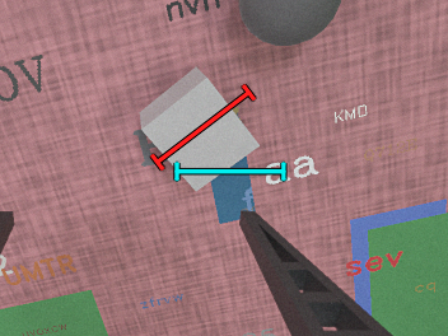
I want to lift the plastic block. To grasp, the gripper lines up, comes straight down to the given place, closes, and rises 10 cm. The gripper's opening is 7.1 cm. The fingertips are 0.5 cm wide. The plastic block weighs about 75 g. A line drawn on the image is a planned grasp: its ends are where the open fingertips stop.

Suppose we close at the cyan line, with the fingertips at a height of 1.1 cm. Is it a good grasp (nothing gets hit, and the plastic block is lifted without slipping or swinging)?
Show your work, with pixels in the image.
Open fingertips: (176, 171) and (283, 171)
Way in: clear.
The fingers overlap it by 2.4 cm from their tips.
They only catch its edge, so the first finger pushes it aside.
Answer: No.
